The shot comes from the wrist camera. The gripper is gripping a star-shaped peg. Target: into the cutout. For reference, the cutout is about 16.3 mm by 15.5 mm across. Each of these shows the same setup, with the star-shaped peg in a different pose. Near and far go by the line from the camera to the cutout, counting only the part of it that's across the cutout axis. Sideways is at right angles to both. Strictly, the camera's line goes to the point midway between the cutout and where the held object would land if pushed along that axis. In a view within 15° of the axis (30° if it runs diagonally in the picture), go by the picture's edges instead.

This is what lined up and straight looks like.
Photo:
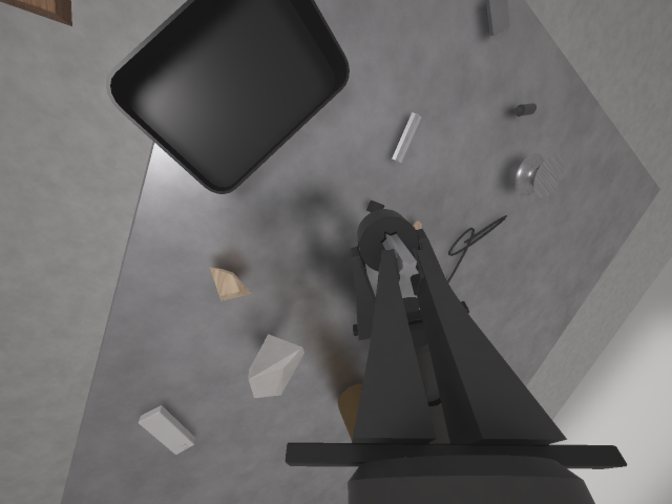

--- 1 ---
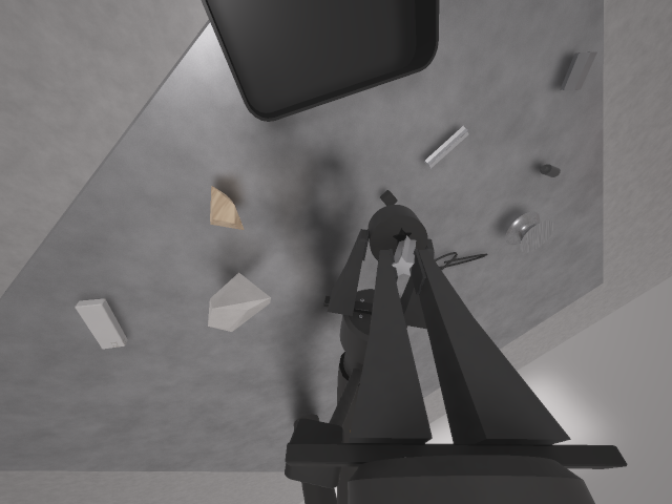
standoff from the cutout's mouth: 12.4 mm

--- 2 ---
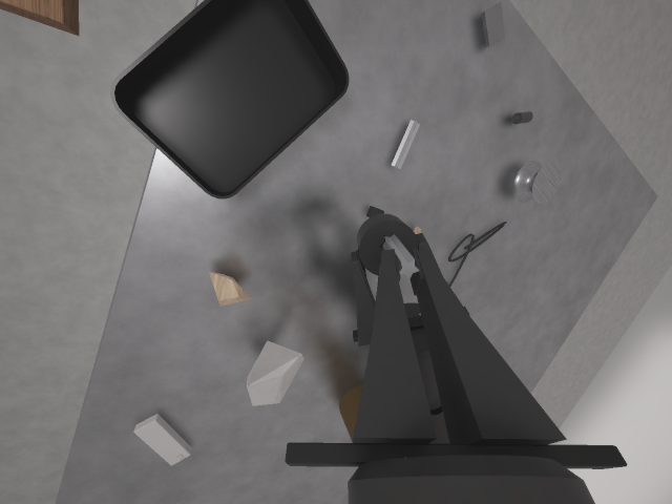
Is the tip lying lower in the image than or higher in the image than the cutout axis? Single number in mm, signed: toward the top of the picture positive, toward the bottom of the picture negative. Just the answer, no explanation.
1.9
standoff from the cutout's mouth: 1.7 mm

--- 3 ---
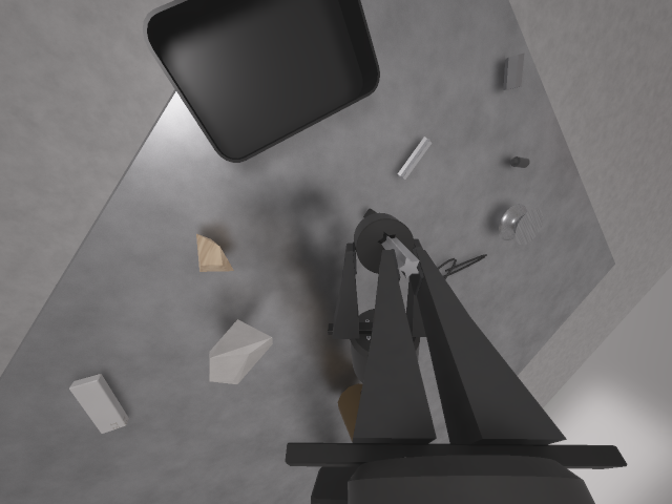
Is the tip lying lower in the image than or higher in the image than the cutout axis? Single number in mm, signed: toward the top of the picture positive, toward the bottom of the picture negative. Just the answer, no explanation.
0.0
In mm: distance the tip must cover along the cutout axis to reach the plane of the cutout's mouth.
Unclear at this size: roughly 1 to 23 mm. A closer look would help.
